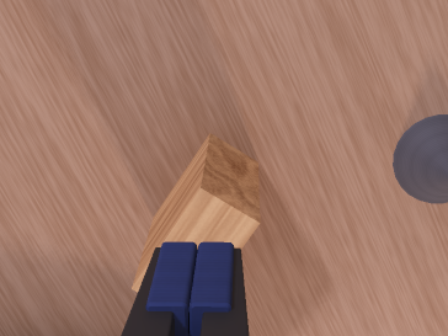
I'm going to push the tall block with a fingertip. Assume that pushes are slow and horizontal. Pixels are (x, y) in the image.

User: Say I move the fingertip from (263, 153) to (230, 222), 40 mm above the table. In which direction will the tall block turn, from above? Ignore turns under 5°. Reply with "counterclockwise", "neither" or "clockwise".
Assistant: clockwise
